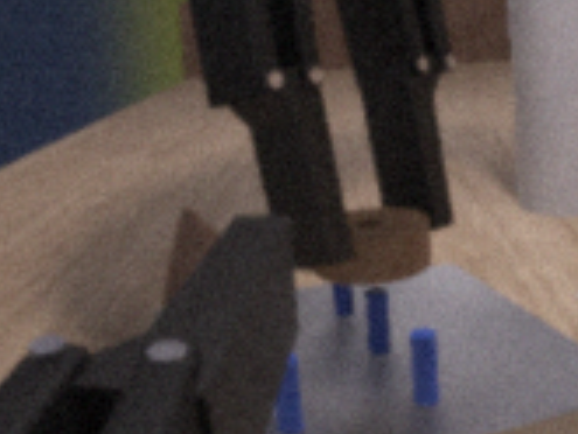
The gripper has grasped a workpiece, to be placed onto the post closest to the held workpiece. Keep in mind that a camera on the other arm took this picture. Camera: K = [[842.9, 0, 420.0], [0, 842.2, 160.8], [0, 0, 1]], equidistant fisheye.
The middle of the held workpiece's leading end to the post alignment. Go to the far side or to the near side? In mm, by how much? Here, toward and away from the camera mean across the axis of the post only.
Unclear from this view: probably between 10.0 mm to the near side and 5.0 mm to the far side. A closer look or another angle would help.
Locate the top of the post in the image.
(376, 290)
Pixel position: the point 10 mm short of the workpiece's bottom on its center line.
(369, 235)
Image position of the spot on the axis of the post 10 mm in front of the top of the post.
(374, 261)
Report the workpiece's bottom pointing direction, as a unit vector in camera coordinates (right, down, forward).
[0.06, 0.98, 0.21]
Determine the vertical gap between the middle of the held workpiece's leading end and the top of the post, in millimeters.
8.9 mm
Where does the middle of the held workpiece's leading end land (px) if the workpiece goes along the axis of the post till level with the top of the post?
(373, 291)
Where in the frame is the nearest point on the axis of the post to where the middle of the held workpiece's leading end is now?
(374, 264)
